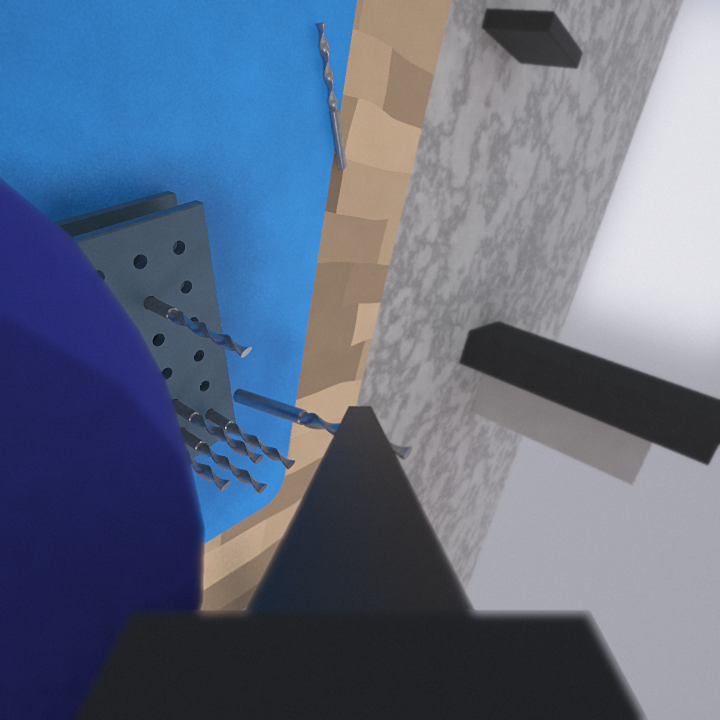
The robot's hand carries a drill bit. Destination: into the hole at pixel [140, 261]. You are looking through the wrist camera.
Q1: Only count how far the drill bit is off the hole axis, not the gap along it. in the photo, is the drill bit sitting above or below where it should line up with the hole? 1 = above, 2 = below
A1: 2
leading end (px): (237, 395)
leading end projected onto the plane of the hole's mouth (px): (155, 347)
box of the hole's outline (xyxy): [133, 254, 147, 269]

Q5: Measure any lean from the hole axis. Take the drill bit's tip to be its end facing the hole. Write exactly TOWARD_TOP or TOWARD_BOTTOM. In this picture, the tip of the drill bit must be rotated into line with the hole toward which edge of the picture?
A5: TOWARD_TOP
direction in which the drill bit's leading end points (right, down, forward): [-0.81, -0.19, 0.56]

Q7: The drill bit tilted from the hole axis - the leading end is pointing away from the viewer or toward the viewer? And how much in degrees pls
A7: away, 7°

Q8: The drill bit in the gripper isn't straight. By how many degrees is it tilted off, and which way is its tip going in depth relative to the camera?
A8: 7°, tip away from the camera
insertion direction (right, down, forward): [-0.80, -0.36, 0.48]
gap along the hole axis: 35 mm

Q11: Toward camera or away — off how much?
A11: 18 mm away from the camera.

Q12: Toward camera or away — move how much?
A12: 18 mm toward the camera.
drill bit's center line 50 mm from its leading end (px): (401, 450)
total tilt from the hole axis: 11°
